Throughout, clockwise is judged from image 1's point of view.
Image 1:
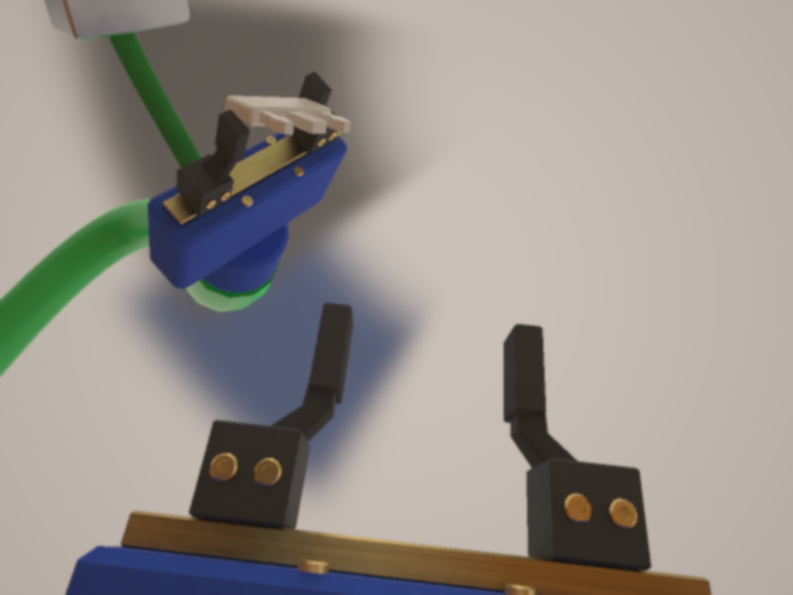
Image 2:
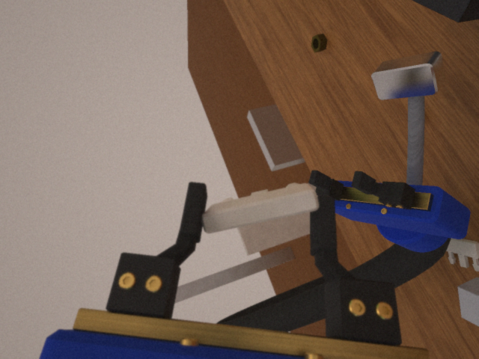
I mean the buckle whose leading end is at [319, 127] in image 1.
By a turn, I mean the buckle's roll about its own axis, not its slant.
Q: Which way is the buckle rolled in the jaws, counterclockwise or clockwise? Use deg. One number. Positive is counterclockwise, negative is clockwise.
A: -20

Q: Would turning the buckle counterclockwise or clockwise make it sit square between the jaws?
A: counterclockwise
